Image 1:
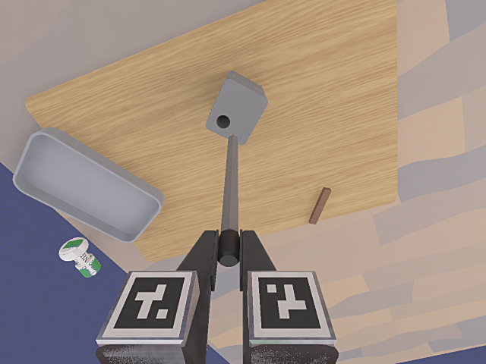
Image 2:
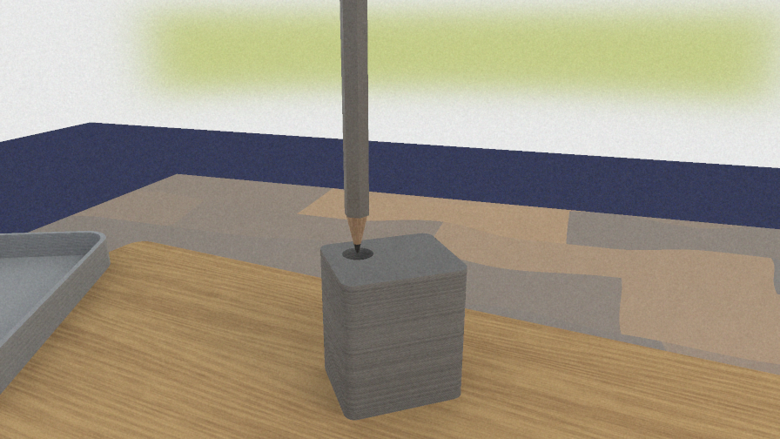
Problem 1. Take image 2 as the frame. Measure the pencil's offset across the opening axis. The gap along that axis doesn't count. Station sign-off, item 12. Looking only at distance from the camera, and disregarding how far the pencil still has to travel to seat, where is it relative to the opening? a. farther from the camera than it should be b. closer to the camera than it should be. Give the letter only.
b

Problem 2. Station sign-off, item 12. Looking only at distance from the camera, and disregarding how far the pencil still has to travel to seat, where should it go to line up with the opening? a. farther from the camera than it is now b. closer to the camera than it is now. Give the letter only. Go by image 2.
a
